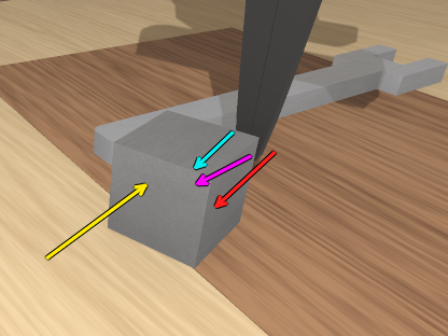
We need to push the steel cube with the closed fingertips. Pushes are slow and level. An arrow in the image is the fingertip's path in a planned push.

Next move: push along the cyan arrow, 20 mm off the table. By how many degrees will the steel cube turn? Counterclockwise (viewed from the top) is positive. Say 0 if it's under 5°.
0
